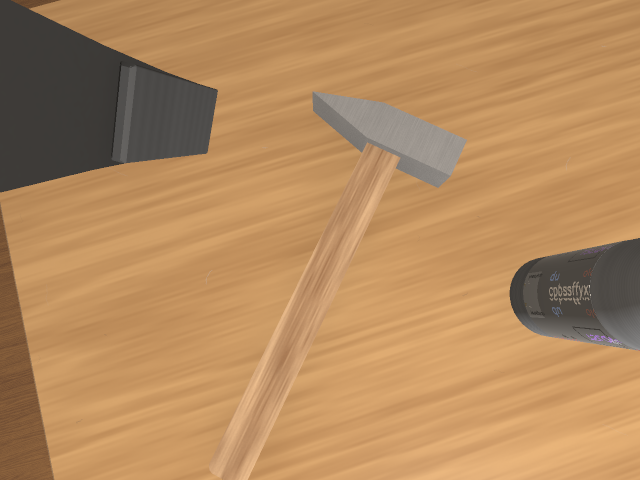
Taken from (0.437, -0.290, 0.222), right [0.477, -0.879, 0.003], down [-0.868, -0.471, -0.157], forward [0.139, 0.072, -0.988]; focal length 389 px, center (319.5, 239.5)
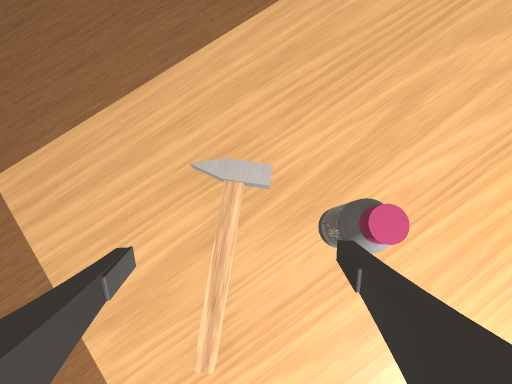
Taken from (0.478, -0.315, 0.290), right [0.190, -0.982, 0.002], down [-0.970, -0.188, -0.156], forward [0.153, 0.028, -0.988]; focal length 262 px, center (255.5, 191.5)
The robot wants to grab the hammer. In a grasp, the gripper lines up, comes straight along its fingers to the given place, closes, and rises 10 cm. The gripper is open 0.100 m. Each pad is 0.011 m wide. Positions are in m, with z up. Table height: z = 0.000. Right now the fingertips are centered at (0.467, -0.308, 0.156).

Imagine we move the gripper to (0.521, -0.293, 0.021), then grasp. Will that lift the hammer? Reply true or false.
false
